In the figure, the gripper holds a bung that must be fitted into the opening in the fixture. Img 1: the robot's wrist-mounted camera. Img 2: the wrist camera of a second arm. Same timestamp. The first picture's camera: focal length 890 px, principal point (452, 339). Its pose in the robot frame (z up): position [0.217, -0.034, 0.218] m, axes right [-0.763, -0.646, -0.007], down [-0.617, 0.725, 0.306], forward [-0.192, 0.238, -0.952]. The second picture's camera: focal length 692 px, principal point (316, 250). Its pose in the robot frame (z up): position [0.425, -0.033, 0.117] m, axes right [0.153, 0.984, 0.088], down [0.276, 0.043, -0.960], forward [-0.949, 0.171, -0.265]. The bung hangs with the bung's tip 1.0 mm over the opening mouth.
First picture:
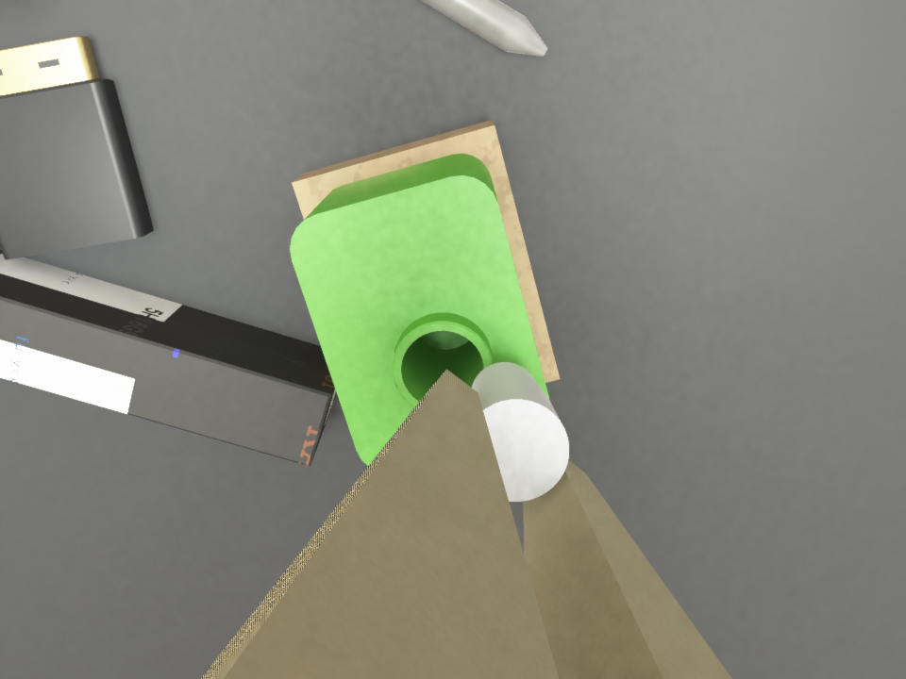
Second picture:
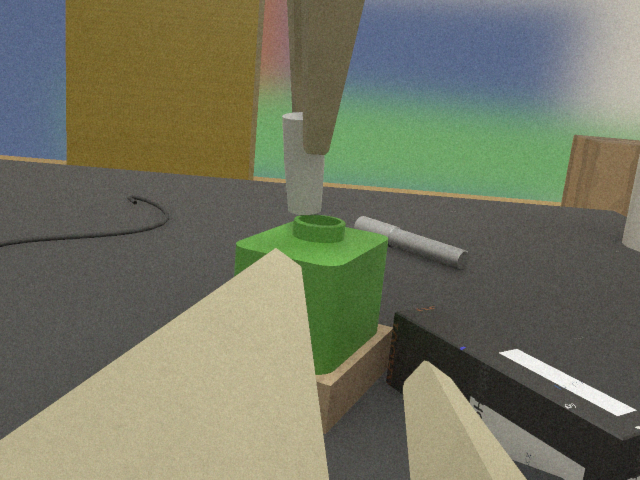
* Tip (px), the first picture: (504, 394)
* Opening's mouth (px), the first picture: (442, 370)
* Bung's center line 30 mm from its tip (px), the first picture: (513, 440)
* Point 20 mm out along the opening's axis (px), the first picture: (440, 411)
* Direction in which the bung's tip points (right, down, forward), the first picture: [0.01, -0.17, 0.98]
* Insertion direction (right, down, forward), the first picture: [0.01, -0.31, 0.95]
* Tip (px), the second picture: (304, 209)
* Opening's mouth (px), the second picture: (319, 220)
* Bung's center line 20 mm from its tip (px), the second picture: (304, 158)
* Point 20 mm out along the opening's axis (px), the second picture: (324, 165)
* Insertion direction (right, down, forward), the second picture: [-0.09, 0.96, 0.27]
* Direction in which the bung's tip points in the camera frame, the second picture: [0.00, 0.93, 0.36]
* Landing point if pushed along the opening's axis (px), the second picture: (304, 212)
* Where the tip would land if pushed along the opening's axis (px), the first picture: (503, 392)

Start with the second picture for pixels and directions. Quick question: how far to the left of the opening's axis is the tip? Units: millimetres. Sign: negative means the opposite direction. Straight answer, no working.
6.0

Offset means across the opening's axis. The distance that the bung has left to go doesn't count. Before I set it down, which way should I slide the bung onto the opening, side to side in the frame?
Right

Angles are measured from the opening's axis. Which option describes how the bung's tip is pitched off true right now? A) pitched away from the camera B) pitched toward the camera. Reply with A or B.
A

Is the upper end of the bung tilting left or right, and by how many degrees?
Left, 5 degrees

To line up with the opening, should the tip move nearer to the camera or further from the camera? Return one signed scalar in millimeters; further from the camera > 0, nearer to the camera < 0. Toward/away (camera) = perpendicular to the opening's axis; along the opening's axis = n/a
-10.9
